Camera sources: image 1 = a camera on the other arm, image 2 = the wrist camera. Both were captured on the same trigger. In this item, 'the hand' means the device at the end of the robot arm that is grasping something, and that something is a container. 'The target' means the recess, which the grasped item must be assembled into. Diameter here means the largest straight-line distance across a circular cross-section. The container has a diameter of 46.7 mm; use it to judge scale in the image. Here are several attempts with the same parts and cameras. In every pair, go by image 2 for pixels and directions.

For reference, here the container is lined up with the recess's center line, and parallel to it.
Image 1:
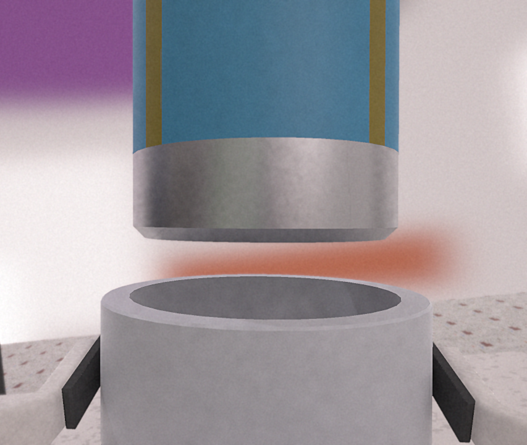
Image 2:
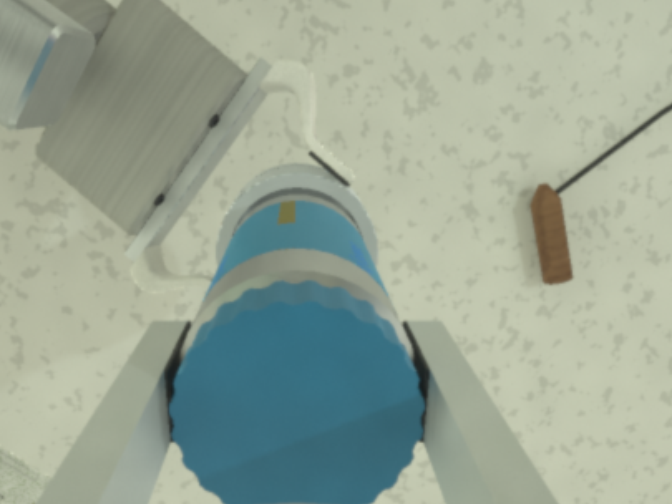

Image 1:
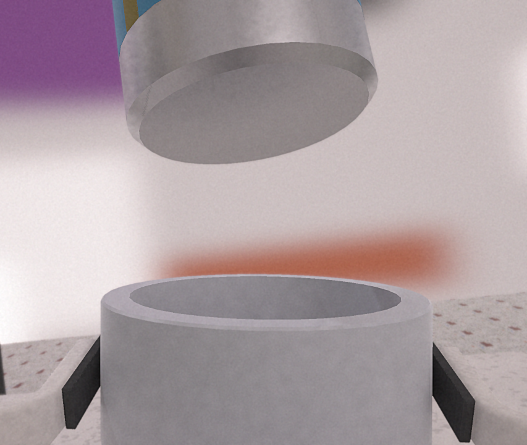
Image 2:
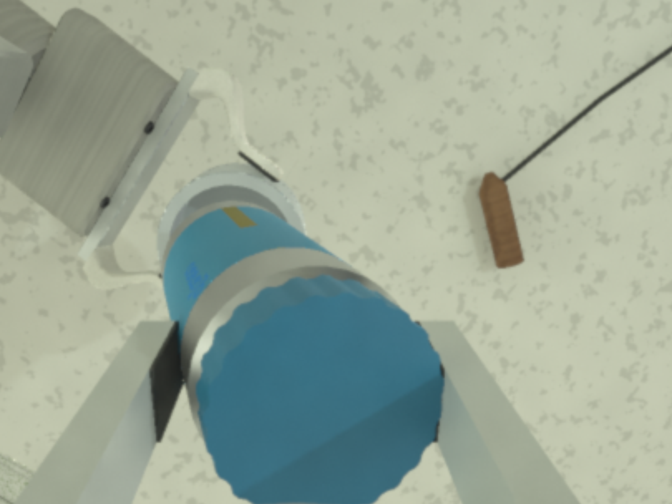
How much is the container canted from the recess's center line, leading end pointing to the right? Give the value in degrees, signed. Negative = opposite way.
-15
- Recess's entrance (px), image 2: (231, 249)
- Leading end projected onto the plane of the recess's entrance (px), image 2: (240, 249)
